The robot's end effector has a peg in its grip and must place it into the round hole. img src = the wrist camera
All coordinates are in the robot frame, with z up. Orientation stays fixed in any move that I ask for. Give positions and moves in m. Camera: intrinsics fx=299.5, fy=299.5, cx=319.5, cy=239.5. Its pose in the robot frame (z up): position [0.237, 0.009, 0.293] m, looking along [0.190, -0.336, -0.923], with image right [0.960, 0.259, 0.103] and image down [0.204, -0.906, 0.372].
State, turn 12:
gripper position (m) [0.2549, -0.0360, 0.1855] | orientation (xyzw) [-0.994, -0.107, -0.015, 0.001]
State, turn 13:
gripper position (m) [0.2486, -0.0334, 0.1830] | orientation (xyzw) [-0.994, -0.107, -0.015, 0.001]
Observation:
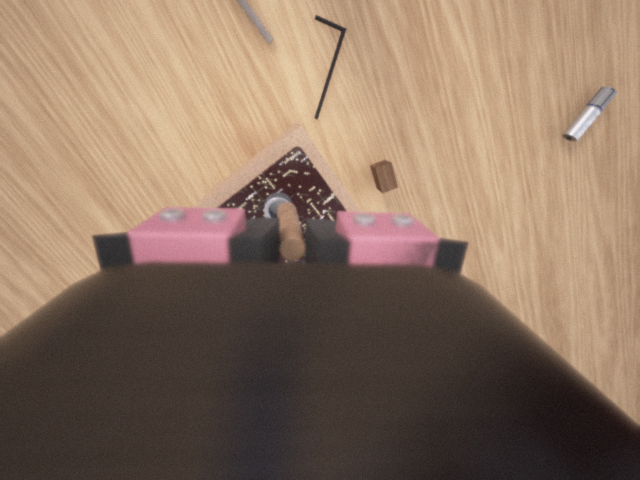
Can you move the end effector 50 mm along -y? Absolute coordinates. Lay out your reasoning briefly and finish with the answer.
Now at [0.2486, -0.0334, 0.1830]
Move by [0.0000, -0.0500, 0.0000]
x: 0.2486 + 0.0000 = 0.2486
y: -0.0334 - 0.0500 = -0.0834
z: 0.1830 + 0.0000 = 0.1830
So: [0.2486, -0.0834, 0.1830]
